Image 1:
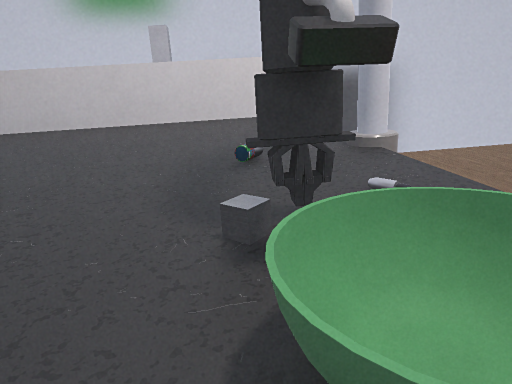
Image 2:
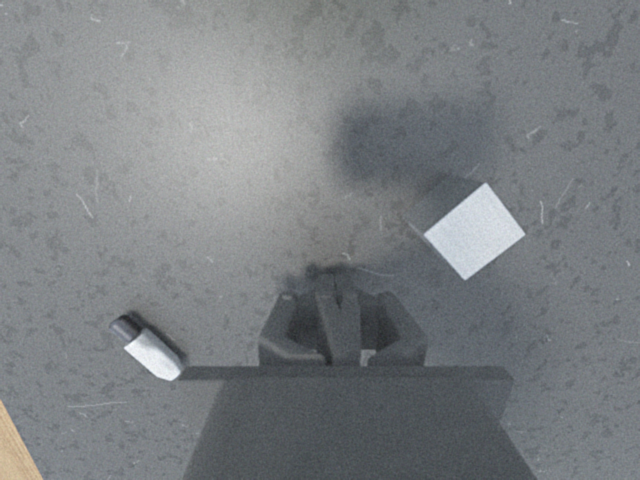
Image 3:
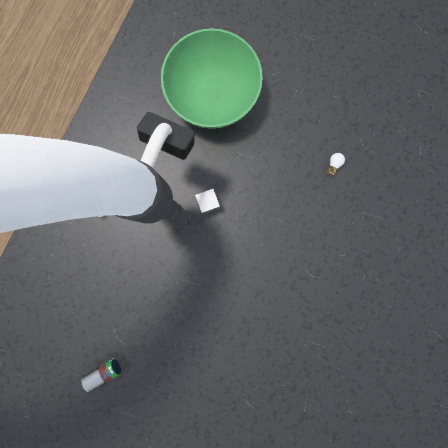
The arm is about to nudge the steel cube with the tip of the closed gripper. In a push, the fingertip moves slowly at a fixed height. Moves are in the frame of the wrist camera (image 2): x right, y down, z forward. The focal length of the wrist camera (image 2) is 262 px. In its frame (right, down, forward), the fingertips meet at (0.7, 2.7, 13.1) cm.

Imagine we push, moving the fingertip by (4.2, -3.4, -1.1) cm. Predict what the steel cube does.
It slides, and turns clockwise by about 35° (seen from above).

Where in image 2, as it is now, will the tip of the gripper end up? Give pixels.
(426, 225)

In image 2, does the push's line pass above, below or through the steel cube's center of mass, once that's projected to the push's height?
Above it
